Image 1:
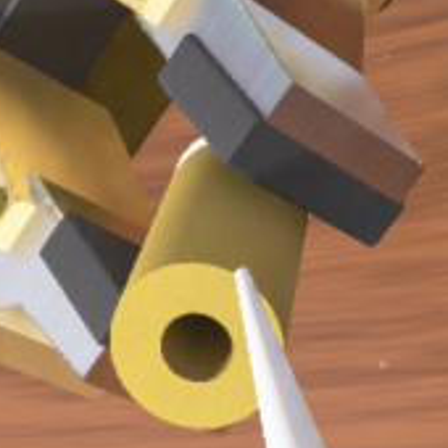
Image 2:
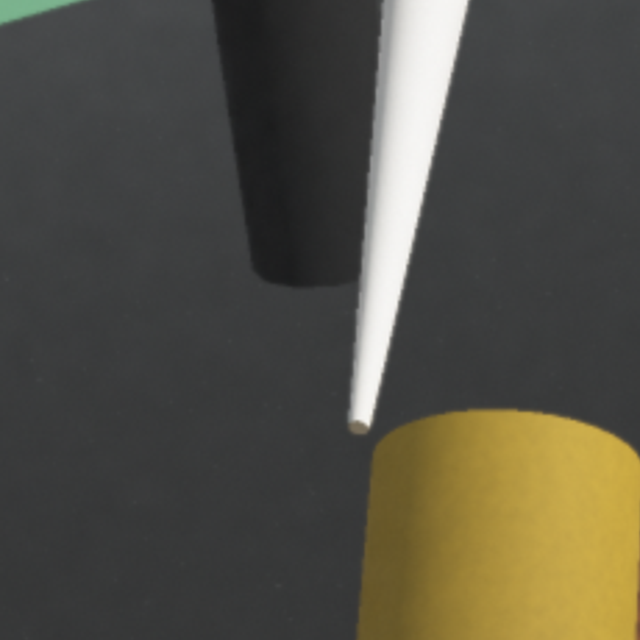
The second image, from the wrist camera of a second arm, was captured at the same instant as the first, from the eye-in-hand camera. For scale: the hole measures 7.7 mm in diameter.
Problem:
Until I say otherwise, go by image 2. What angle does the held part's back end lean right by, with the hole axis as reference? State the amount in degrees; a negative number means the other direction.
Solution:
2
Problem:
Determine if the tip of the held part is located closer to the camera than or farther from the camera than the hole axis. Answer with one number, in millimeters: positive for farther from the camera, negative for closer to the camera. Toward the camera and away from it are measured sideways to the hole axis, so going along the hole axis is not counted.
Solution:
-0.5
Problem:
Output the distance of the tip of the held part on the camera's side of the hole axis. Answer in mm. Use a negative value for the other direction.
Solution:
0.5
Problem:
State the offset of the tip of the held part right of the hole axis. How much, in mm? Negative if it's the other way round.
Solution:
-10.2
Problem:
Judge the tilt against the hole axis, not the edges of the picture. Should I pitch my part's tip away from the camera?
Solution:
Yes.
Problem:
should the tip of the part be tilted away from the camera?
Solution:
yes
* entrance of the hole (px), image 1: [197, 347]
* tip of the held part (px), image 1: [242, 273]
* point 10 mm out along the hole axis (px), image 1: [186, 384]
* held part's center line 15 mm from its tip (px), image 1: [267, 354]
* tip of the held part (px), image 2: [358, 427]
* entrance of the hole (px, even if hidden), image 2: [507, 468]
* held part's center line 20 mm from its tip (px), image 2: [390, 224]
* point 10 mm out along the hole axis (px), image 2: [515, 334]
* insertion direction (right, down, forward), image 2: [-0.08, 0.97, -0.25]
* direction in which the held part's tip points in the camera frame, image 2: [-0.11, 0.84, -0.53]
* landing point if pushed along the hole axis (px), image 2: [356, 454]
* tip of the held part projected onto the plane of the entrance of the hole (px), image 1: [244, 267]
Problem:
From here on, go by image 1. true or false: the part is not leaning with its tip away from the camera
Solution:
true
